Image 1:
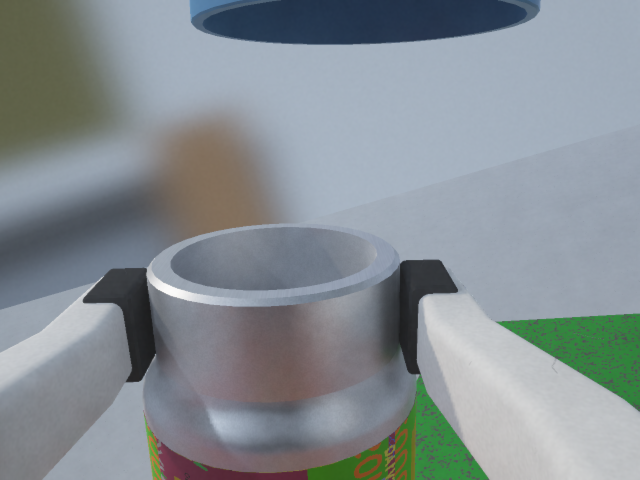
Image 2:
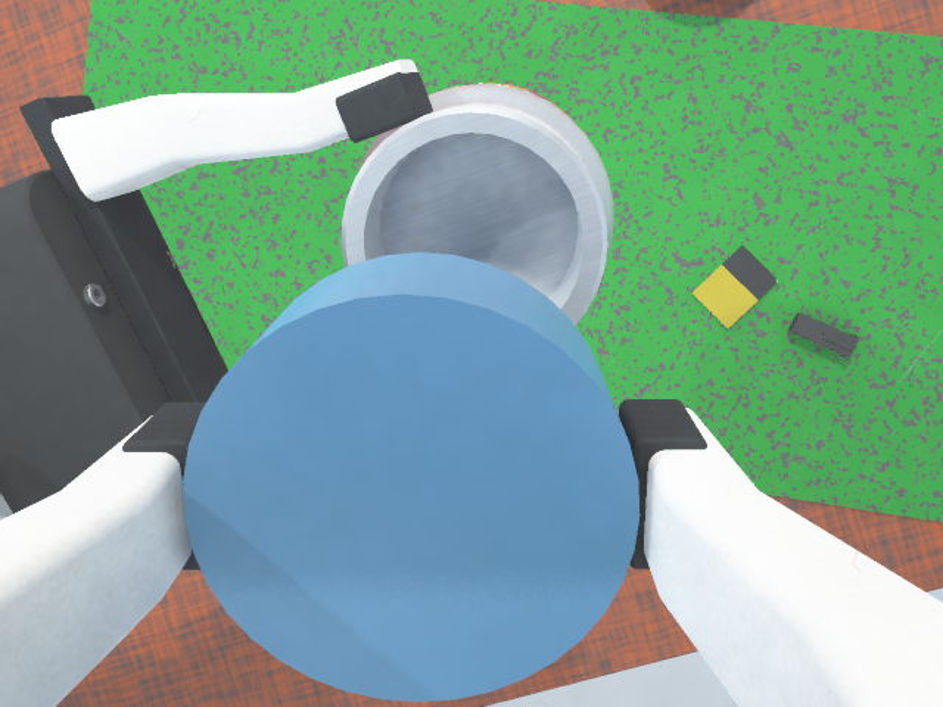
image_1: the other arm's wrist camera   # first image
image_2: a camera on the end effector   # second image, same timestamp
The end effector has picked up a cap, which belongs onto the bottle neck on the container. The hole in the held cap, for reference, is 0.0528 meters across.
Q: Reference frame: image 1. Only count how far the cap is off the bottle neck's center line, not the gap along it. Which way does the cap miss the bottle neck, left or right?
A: right

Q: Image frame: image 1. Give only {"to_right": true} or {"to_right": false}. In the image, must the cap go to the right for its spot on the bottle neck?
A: {"to_right": false}

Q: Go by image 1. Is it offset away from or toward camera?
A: Toward

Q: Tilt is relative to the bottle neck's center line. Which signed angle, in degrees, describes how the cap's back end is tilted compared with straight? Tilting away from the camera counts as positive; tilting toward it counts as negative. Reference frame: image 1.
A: +3°

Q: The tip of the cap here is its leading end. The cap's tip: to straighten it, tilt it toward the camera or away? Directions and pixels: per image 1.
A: Away, by 3°.

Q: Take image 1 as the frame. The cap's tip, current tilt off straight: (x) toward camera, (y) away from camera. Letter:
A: x
